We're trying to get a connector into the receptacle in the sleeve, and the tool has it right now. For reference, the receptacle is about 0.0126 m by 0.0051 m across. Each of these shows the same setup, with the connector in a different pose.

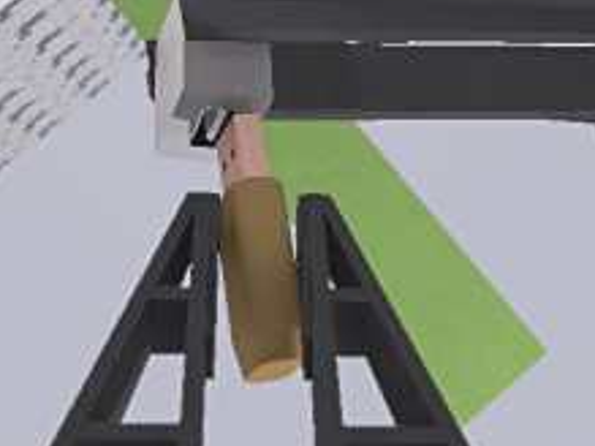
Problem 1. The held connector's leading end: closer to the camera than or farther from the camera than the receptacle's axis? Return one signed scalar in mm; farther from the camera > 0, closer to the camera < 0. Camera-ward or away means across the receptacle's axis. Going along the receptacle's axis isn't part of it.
-1.4

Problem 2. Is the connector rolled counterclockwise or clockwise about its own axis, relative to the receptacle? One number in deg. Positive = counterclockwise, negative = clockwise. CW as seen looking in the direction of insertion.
0

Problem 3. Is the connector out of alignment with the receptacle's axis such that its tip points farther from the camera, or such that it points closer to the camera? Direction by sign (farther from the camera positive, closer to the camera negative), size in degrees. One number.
-7

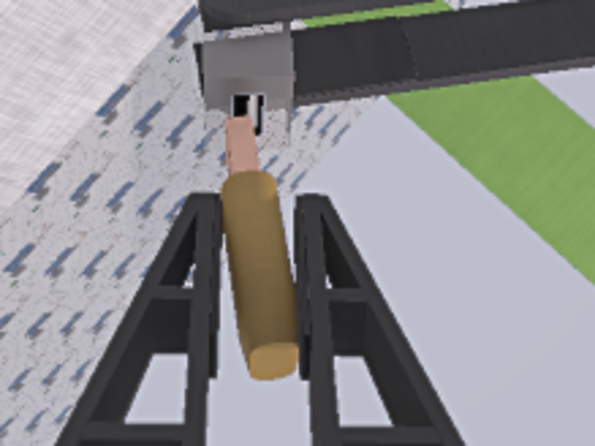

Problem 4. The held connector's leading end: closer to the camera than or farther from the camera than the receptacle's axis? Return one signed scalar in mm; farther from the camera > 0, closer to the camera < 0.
+0.1

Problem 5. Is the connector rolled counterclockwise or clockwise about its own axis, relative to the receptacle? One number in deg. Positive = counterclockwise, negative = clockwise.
0

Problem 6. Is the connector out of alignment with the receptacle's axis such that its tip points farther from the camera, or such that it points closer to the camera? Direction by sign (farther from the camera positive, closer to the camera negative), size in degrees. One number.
0

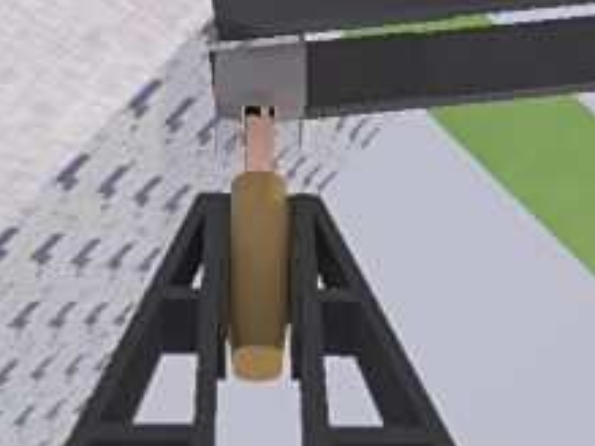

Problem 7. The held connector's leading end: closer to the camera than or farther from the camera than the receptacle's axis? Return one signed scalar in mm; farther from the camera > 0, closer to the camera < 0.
0.0

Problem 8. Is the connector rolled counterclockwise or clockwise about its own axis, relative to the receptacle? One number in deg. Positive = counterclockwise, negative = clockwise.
0

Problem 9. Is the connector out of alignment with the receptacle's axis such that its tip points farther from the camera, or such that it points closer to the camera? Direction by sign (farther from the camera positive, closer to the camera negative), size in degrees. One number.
0

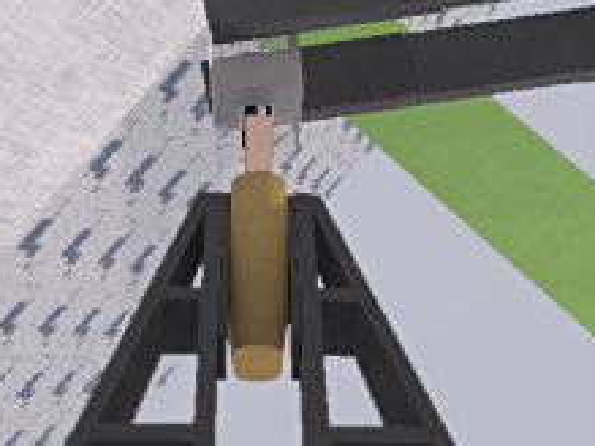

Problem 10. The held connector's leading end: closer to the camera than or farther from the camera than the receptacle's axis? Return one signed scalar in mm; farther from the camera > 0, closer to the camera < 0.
-2.4

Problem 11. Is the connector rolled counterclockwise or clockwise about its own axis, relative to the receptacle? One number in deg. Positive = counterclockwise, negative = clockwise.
0

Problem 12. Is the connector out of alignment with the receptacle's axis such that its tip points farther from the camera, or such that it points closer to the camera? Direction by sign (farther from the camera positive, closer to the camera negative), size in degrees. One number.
-3

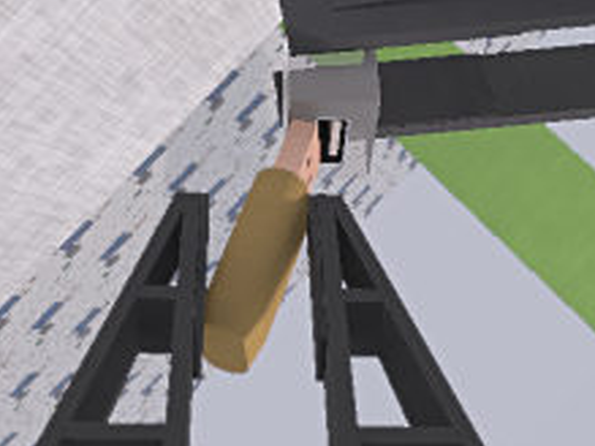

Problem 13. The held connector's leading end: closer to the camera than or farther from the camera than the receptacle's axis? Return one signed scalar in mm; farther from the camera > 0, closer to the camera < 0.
-1.4

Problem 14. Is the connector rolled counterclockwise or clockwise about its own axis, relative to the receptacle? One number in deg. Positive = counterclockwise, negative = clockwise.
+5

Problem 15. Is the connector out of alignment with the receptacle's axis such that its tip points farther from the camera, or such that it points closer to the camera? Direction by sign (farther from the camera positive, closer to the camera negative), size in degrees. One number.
+2

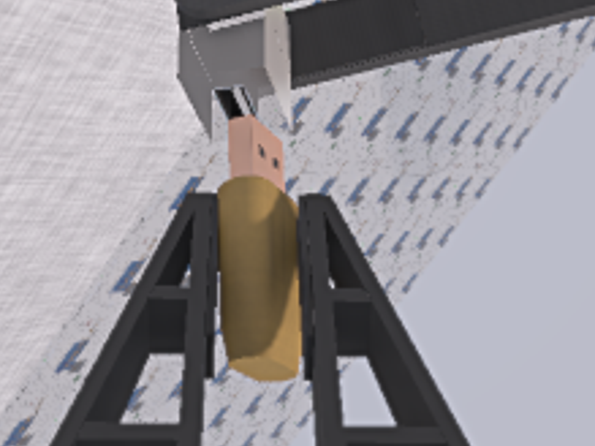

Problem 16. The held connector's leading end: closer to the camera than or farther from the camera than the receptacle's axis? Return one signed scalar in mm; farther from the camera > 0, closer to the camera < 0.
-2.2

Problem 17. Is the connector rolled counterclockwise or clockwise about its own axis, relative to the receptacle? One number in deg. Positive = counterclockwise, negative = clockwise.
+15

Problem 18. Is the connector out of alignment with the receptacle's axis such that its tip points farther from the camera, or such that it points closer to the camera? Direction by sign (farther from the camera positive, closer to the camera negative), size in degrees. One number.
-2

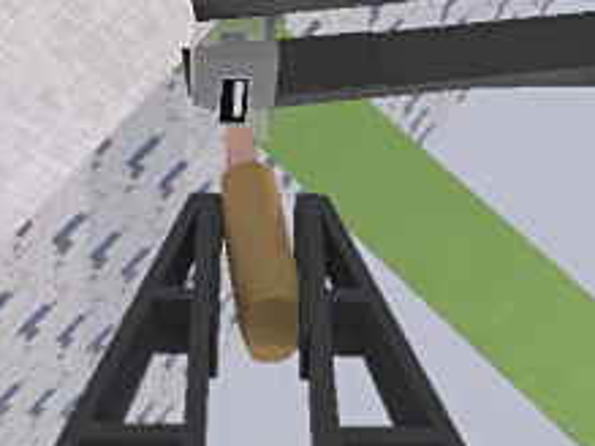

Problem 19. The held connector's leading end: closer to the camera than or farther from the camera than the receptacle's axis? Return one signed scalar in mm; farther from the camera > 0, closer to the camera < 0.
-4.2

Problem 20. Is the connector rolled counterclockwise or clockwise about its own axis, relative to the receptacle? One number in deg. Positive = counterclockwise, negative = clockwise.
+3

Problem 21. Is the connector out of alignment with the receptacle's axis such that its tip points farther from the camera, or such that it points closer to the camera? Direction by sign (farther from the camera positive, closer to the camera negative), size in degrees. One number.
+11
